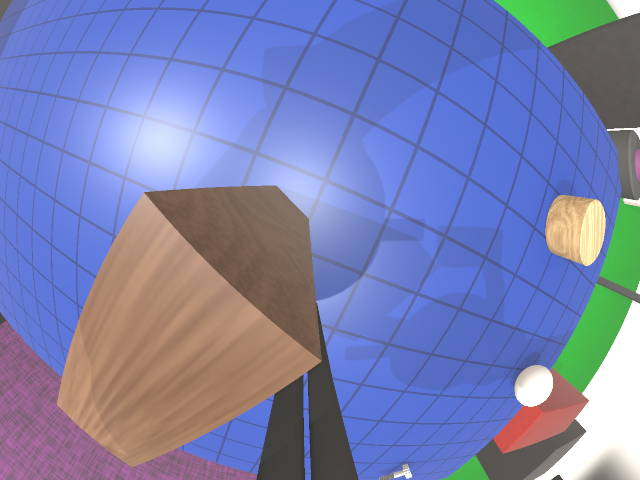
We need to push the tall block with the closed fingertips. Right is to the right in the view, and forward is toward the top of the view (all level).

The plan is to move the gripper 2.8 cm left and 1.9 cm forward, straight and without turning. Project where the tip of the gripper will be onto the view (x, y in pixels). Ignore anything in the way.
(250, 273)

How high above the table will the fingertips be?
0.7 cm

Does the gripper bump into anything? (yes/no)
yes
